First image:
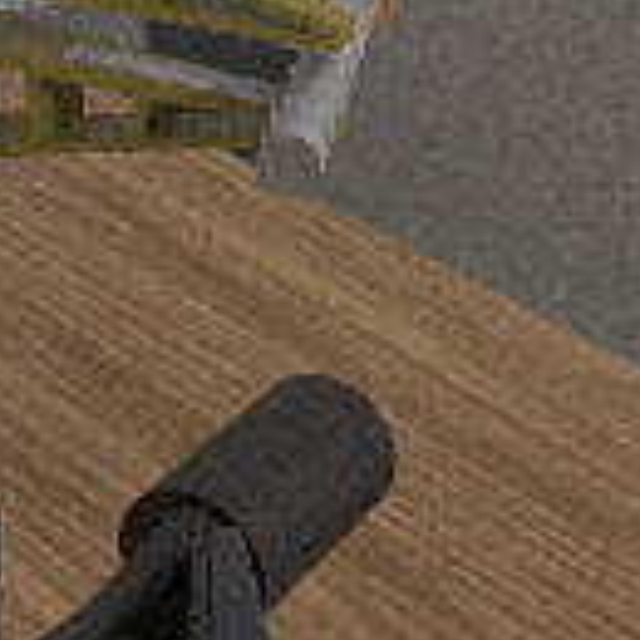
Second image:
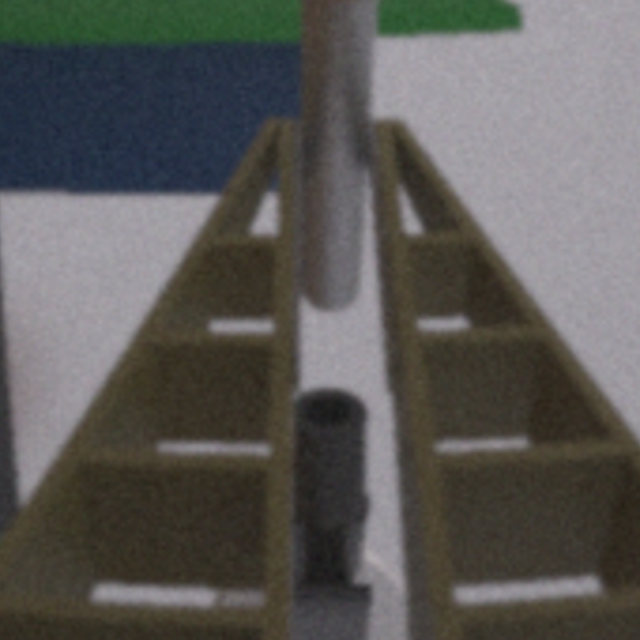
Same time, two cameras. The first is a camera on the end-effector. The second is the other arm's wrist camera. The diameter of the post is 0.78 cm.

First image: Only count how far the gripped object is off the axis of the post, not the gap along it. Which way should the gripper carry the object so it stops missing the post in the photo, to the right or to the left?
It should carry it to the left.
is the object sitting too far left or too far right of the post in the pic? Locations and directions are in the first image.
too far right
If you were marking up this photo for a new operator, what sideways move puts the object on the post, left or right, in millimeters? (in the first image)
Left, 12.5 mm
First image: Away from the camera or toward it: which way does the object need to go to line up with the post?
away
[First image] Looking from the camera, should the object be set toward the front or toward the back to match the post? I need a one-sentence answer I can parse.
It should be set toward the back.
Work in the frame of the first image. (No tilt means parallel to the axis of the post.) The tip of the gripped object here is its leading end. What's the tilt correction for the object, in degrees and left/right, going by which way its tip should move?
19° left
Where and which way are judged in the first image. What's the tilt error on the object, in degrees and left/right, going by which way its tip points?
19° right
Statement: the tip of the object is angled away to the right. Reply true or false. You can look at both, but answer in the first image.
true
